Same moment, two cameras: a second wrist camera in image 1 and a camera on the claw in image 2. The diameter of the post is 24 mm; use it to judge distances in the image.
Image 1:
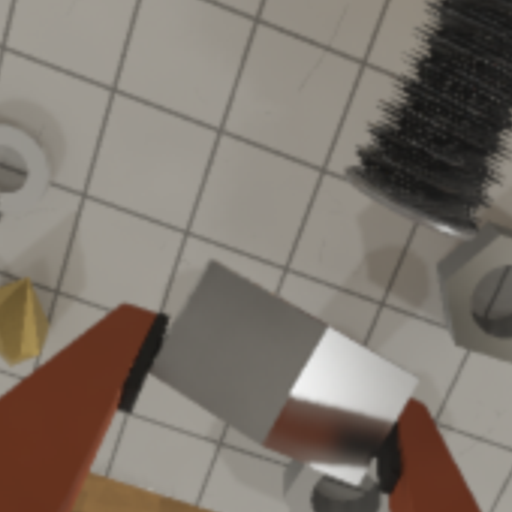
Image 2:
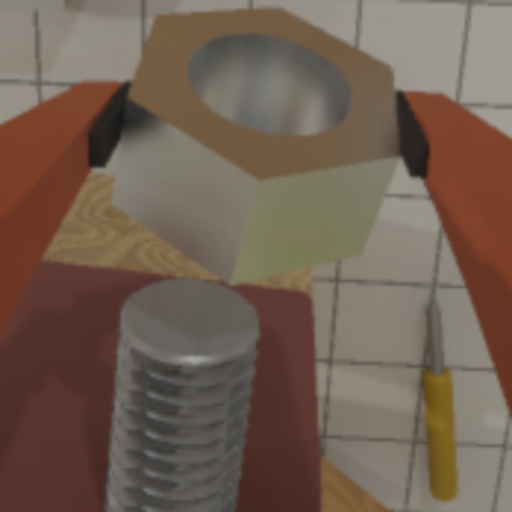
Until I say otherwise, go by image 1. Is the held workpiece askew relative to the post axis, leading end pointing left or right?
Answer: right
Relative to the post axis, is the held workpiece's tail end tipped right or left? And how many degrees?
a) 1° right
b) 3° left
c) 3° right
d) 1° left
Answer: b
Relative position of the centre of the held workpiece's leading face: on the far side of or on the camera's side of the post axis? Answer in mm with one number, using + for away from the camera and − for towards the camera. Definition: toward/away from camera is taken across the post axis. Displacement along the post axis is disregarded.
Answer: 2
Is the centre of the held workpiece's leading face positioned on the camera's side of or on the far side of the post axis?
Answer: far side
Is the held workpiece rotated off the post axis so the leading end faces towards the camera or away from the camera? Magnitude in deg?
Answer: away, 16°
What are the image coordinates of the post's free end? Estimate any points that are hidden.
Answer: [407, 207]
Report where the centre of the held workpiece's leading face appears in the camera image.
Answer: [310, 314]
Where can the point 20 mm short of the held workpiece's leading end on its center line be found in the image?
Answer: [252, 415]
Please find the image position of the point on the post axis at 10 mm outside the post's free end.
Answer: [379, 263]
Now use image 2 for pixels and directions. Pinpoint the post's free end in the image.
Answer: [190, 314]
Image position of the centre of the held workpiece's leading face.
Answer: [243, 182]
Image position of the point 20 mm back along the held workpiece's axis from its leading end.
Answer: [270, 83]
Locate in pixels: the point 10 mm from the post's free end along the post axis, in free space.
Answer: [196, 262]
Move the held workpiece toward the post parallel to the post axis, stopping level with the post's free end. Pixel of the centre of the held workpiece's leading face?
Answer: [228, 307]
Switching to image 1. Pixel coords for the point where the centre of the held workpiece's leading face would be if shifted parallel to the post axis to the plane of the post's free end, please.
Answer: [371, 187]
